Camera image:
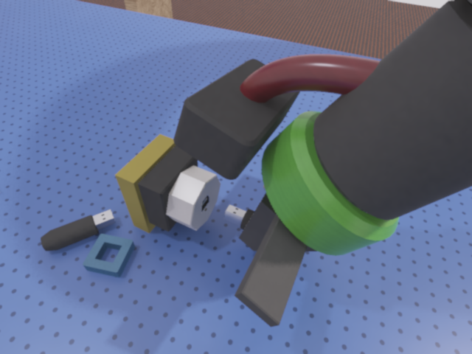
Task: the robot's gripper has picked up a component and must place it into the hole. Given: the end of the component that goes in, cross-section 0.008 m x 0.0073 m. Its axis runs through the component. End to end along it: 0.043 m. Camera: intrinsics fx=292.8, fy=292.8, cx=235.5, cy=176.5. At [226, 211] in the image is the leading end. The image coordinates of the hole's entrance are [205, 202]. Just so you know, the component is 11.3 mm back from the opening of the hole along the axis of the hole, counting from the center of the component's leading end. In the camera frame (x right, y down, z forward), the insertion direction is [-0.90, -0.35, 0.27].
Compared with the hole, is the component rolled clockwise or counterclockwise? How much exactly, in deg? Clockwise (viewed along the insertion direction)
Hard to tell from this view: somewhere between 34 deg clockwise and 4 deg counterclockwise. A closer look or another angle would help.
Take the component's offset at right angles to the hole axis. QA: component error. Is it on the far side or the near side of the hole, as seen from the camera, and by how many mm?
Far side, 12.3 mm
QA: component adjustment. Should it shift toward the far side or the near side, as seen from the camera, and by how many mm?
Near side, 12.3 mm
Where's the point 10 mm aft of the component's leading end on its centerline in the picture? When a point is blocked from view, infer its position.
[241, 217]
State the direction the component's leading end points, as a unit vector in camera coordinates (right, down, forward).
[-0.91, -0.35, 0.22]
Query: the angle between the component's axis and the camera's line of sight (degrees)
78 deg
